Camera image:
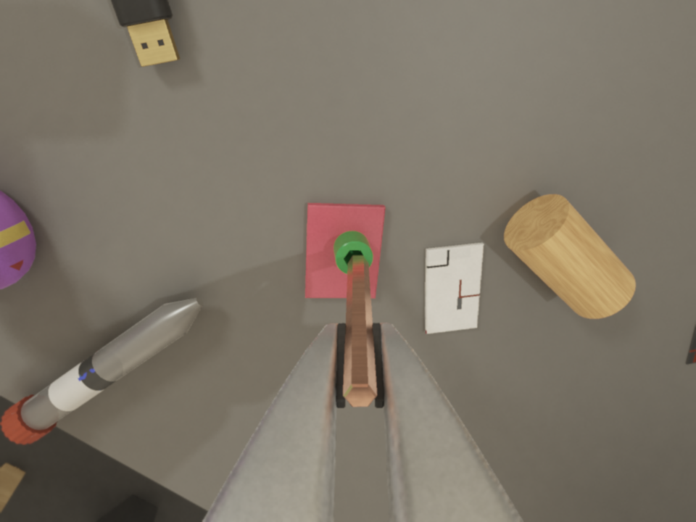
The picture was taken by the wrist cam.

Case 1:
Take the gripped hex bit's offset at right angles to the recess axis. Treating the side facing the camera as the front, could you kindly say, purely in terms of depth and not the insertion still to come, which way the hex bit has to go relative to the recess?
Toward the front
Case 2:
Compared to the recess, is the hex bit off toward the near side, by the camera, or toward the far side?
Toward the far side, 1.3 mm.
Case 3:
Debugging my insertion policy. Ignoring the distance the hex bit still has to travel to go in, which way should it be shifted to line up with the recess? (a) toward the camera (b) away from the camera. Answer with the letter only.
a
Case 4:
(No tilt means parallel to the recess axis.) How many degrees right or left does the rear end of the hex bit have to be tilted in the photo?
7° right.
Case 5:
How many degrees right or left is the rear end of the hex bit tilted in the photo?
7° left.
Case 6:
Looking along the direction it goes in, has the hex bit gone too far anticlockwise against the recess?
Yes
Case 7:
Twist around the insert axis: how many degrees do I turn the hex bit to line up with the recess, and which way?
5°, clockwise
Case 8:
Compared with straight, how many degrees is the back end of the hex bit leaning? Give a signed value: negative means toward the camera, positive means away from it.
-2°
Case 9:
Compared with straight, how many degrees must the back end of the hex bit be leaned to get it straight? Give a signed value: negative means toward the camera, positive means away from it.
+2°
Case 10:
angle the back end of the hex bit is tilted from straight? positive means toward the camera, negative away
+2°
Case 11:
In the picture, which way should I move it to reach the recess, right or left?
left
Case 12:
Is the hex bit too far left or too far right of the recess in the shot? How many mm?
Right, 1.0 mm
